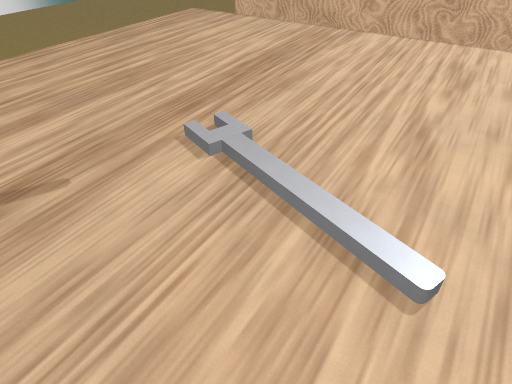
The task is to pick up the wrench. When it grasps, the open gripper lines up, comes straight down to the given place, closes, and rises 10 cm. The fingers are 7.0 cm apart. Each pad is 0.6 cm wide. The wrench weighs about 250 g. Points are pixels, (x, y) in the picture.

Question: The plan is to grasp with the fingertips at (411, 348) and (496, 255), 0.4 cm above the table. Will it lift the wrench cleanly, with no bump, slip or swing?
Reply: No.
